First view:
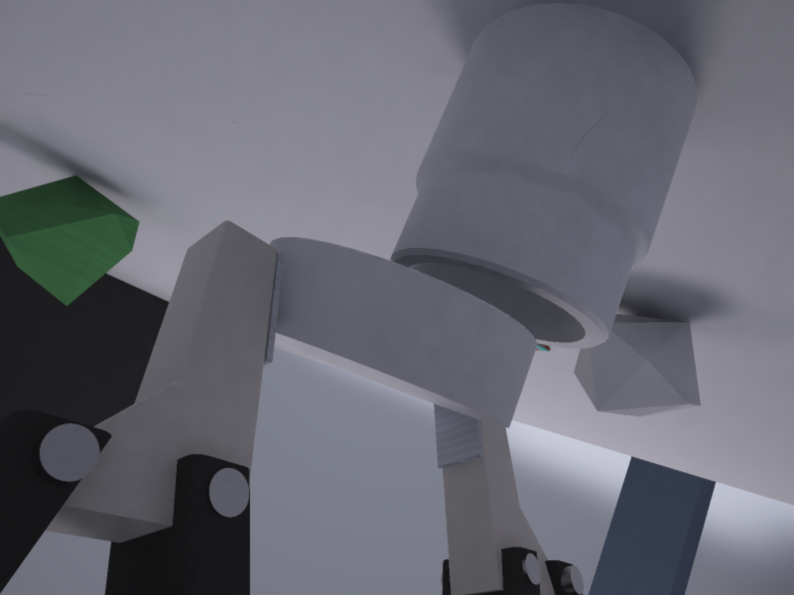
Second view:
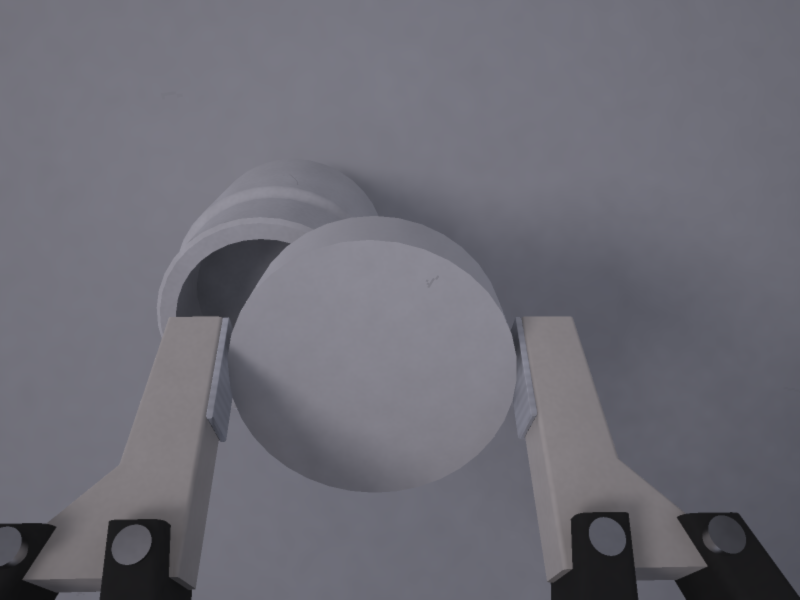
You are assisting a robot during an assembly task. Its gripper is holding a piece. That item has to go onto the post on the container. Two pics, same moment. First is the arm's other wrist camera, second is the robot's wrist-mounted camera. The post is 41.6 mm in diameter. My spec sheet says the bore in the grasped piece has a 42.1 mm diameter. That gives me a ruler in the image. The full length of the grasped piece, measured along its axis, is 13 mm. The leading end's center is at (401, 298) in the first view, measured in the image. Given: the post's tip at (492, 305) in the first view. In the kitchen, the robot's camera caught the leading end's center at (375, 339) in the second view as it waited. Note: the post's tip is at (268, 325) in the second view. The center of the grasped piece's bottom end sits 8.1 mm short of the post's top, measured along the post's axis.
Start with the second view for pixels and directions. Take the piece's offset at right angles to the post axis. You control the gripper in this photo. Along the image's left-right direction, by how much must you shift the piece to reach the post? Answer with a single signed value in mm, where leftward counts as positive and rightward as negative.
+19.5 mm

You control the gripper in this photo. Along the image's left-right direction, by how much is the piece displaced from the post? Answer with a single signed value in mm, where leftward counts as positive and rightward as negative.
-19.5 mm

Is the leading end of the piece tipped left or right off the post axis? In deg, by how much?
right, 2.5°

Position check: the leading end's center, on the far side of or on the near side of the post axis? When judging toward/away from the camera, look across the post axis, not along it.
near side
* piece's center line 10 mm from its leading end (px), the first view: (379, 356)
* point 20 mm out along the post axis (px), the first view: (453, 407)
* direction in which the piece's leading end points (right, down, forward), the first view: [0.36, -0.92, 0.17]
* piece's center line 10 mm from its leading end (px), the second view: (373, 367)
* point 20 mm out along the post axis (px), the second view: (248, 381)
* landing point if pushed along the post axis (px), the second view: (375, 320)
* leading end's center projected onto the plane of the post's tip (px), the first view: (420, 254)
